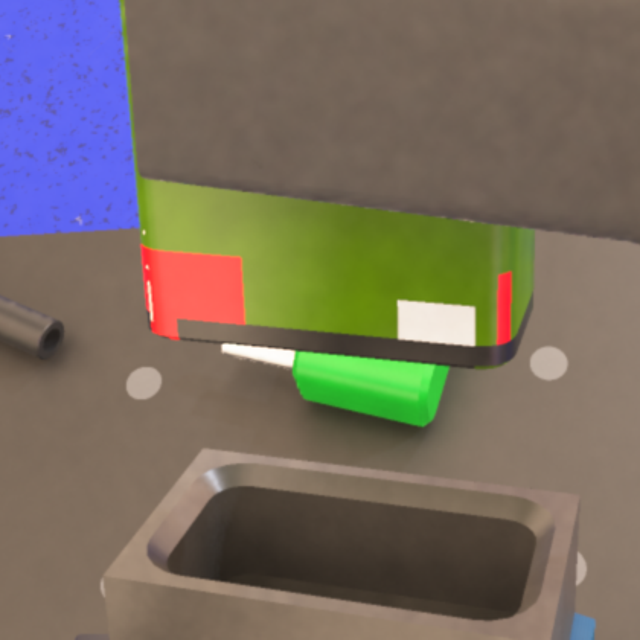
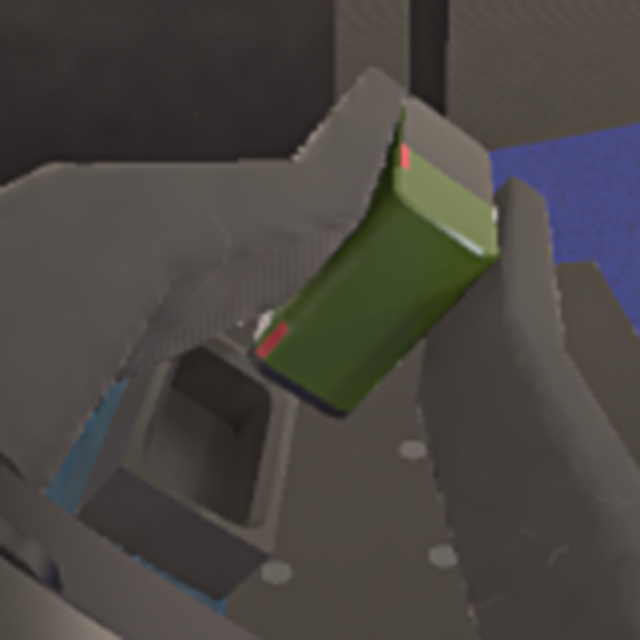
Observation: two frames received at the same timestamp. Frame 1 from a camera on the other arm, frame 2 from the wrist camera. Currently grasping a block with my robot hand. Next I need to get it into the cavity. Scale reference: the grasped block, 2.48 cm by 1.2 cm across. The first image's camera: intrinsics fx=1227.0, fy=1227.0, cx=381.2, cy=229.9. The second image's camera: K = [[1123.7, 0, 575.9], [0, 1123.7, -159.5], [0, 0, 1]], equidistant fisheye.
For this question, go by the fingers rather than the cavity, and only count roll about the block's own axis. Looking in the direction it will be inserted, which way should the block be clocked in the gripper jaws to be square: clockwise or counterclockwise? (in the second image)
Clockwise
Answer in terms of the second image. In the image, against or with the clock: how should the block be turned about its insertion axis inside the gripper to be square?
with the clock
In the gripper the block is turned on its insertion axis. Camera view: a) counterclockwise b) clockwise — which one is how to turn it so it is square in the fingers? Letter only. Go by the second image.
b
